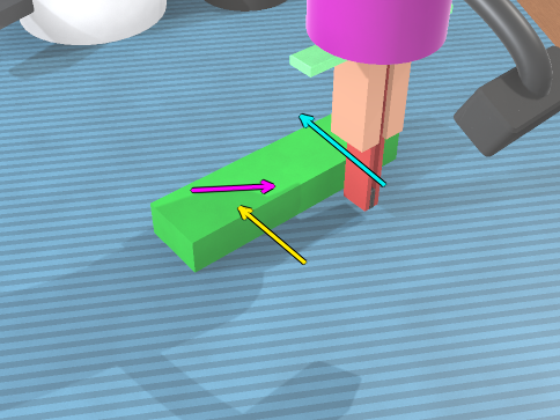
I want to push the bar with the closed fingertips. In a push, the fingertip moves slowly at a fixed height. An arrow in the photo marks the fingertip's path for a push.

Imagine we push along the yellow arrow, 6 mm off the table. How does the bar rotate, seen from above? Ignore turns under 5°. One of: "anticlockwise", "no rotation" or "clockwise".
clockwise
